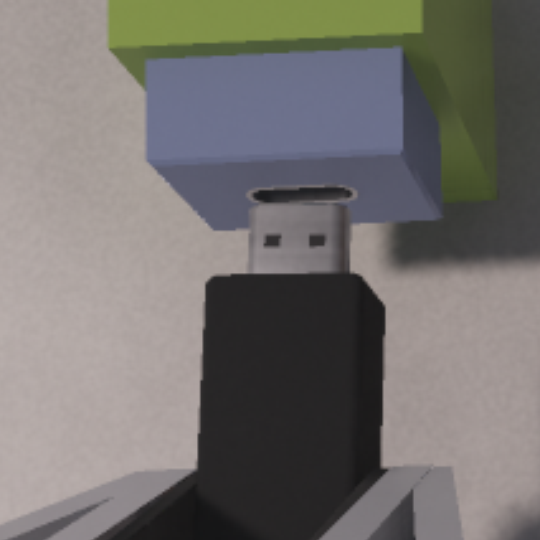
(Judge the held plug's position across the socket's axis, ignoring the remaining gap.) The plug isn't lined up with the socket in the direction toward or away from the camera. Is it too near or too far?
Too near
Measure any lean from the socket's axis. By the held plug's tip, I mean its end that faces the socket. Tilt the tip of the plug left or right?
Left
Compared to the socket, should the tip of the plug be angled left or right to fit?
Left.
